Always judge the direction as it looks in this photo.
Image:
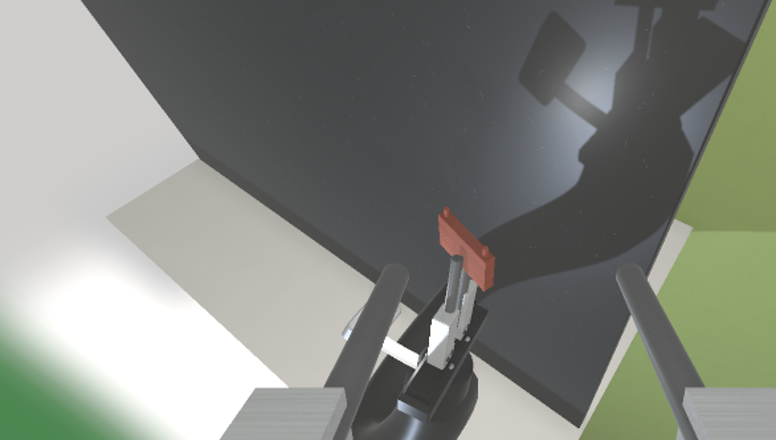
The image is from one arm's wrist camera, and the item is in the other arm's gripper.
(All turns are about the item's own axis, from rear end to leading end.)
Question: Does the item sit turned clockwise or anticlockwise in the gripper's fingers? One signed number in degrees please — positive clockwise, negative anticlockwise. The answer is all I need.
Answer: +27
